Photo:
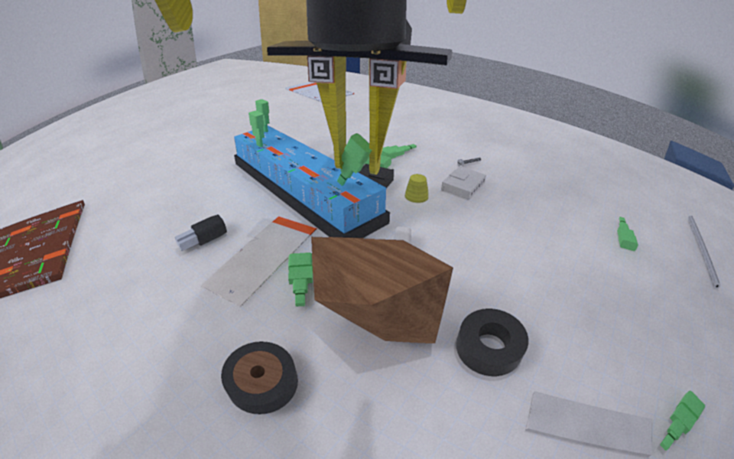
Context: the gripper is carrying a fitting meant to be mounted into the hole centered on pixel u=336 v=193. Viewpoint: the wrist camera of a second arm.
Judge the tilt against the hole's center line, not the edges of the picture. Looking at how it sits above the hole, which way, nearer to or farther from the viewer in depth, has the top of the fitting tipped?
Toward the viewer

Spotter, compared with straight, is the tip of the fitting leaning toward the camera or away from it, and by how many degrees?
Away from the camera, 21°

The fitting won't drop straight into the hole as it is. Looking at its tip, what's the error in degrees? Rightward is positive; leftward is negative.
-20°

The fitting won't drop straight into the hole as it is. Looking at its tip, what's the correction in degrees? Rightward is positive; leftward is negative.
+20°

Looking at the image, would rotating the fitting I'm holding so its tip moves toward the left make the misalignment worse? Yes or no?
Yes

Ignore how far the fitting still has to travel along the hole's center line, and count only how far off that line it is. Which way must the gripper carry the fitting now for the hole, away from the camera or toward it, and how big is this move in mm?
Toward the camera, 7.1 mm.

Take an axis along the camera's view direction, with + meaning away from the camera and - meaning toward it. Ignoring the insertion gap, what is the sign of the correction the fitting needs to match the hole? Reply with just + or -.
-

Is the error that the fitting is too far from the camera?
Yes

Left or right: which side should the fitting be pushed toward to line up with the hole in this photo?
left

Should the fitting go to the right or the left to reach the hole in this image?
The left

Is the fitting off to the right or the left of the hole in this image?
The right
